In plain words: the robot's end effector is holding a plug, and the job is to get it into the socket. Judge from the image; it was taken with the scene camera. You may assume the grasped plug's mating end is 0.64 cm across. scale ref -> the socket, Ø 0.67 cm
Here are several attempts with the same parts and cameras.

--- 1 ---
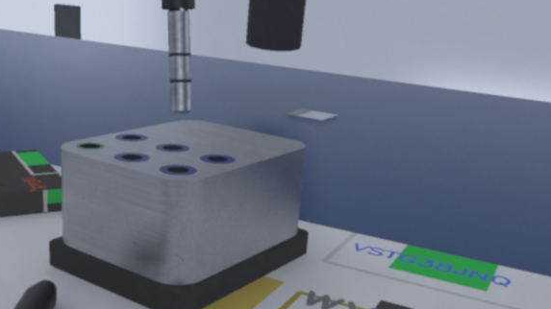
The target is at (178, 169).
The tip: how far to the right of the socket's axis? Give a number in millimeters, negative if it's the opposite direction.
0

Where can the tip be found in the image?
(181, 113)

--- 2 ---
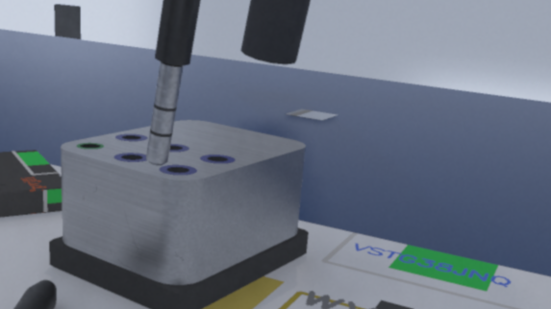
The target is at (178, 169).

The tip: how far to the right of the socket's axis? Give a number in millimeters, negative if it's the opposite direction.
-6

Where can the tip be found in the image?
(156, 162)

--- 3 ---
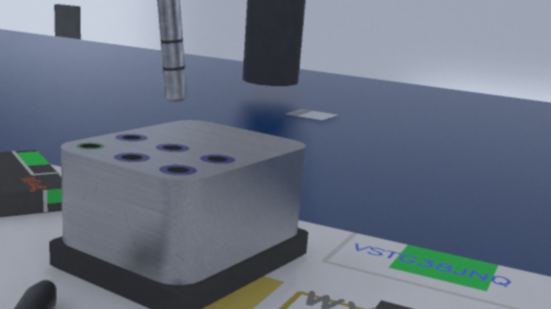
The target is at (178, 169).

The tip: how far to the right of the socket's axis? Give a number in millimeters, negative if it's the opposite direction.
-1

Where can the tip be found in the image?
(176, 100)

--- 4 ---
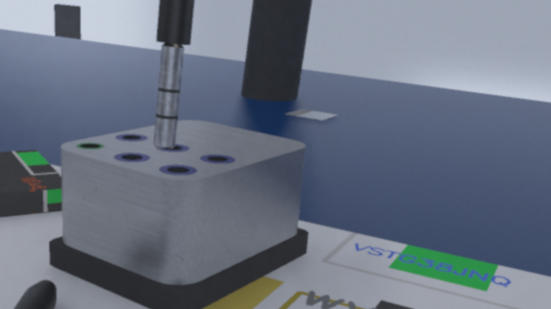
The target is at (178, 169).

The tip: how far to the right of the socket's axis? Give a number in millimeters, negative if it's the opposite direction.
-4

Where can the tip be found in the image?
(164, 148)

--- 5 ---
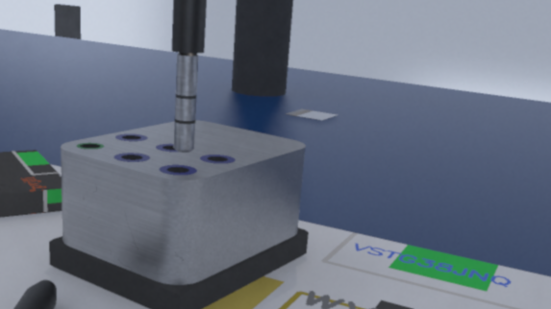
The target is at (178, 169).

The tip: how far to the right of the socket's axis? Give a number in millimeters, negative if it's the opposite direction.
2

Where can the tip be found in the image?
(183, 150)

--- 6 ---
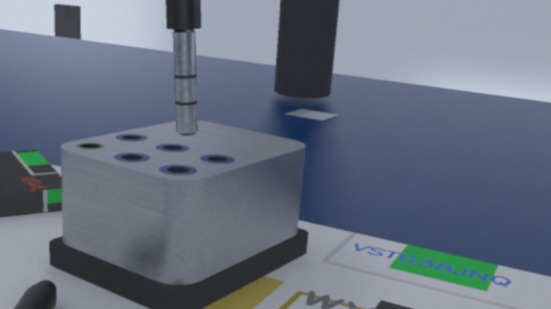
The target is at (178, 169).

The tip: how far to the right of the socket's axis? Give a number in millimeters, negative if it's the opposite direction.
2

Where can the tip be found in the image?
(187, 134)

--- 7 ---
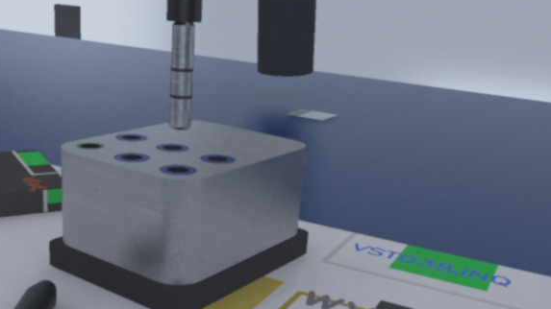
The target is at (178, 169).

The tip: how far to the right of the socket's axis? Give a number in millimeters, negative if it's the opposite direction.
0

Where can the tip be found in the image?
(179, 128)
